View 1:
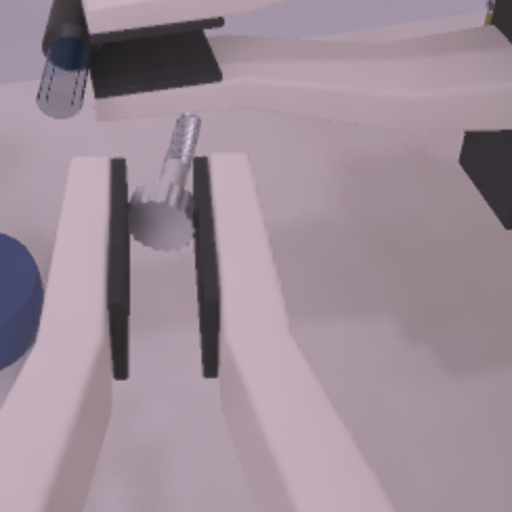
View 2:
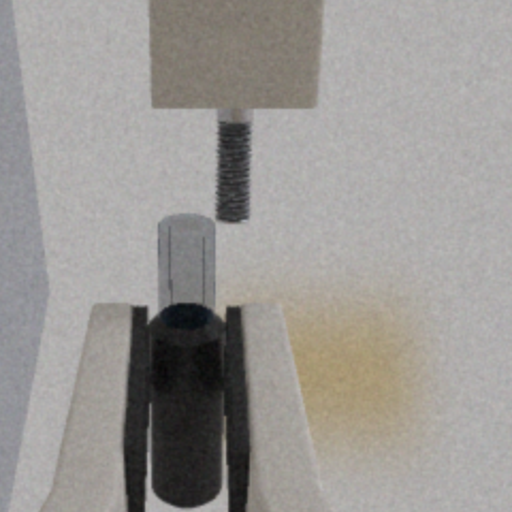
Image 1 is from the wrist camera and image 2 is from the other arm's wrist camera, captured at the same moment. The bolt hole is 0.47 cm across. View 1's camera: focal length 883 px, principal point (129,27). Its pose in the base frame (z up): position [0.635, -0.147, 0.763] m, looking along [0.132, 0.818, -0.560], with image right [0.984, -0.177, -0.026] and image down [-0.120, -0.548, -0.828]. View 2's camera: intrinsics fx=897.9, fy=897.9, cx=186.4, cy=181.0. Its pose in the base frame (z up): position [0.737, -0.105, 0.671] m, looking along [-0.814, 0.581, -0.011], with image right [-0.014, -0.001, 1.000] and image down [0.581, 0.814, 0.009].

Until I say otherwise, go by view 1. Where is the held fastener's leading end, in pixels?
(189,121)

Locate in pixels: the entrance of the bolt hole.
(59,101)

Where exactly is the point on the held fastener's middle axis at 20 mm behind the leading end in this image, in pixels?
(163,213)

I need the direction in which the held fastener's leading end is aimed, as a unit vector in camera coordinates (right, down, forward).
[0.23, -0.54, 0.81]

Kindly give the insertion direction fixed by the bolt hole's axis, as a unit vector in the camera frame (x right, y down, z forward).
[0.07, -0.56, 0.82]

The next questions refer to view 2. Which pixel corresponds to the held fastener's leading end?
(232,220)

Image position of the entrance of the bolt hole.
(186,224)

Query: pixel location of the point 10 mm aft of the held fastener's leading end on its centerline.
(234,128)

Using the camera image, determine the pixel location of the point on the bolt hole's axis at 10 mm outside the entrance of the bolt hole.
(186,154)

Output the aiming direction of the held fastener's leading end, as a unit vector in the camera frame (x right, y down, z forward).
[-0.01, 0.98, 0.20]

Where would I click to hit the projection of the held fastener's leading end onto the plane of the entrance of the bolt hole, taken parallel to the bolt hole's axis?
(230,305)

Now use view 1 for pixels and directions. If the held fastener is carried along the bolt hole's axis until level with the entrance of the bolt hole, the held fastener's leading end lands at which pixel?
(190,80)

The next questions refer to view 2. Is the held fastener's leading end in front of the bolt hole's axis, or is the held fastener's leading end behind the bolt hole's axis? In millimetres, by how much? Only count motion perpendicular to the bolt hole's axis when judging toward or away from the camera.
In front, 22.0 mm

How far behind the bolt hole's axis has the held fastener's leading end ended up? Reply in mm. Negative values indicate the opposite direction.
-22.0

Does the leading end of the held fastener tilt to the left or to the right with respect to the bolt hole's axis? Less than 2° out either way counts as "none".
none

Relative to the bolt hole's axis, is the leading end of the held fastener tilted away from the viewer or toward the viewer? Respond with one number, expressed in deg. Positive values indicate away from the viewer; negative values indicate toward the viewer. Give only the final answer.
-9

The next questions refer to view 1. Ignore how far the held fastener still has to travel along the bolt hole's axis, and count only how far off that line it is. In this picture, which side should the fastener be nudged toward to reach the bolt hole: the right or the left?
It should be nudged toward the left.

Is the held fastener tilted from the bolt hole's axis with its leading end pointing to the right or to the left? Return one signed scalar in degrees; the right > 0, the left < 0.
10

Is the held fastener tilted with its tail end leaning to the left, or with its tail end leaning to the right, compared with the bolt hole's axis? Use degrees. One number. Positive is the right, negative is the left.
-10
